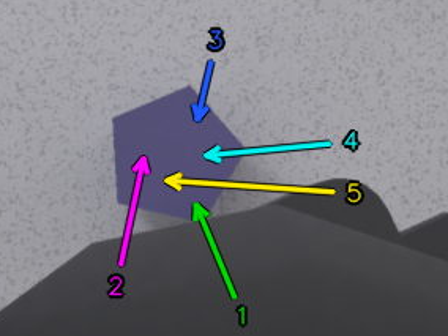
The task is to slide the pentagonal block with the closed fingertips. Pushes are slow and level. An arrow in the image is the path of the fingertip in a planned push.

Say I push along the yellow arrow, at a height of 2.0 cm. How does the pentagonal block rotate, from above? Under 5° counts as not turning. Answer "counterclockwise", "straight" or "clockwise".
clockwise
